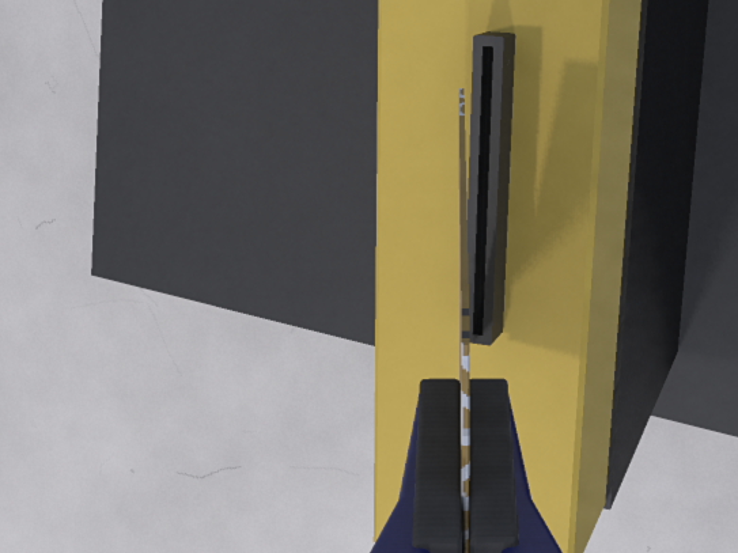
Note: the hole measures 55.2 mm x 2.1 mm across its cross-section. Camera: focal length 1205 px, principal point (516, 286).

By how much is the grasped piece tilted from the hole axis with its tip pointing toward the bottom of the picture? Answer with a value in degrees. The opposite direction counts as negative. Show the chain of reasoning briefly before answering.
Tip at (461, 229)
50 mm back along its center line: (463, 376)
If it were straight, that would be at (356, 308)
The difference has a component of 66.0 px toward the bottom of the picture
At about 6.52 px/mm, that's 66.0 / 6.52 = 10.1 mm
Its back end leans asin(10.1 / 50) = 12° that way, so its tip points toward the top of the picture
Answer: -12
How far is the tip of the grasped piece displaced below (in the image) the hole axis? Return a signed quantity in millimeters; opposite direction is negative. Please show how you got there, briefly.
Tip at (461, 229), hole at (482, 195)
Gap along the axis ≈ 7.3 mm
Pushed straight in, it lands at (473, 220)
Its miss has a component of 25.4 px toward the bottom of the picture
Scale that way ≈ 5.21 px/mm
Offset = 25.4 / 5.21 = 4.9 mm
Answer: +4.9
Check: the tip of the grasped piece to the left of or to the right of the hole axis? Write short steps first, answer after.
Tip at (461, 229), hole at (482, 195)
Gap along the axis ≈ 7.3 mm
Pushed straight in, it lands at (473, 220)
Its miss has a component of 9.6 px left
Scale that way ≈ 5.11 px/mm
Offset = 9.6 / 5.11 = 1.9 mm
Answer: left
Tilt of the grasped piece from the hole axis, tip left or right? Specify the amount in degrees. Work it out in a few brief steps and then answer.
Tip at (461, 229)
50 mm back along its center line: (463, 376)
If it were straight, that would be at (356, 308)
The difference has a component of 97.8 px right
At about 6.52 px/mm, that's 97.8 / 6.52 = 15.0 mm
Its back end leans asin(15.0 / 50) = 17° that way, so its tip points left
Answer: 17 degrees left
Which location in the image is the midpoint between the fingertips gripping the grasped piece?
(463, 428)
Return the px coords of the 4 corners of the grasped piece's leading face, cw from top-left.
(458, 95), (464, 95), (463, 349), (459, 349)
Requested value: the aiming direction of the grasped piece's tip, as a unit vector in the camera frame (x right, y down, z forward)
[-0.05, -0.47, 0.88]
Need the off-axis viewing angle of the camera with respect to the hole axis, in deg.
21
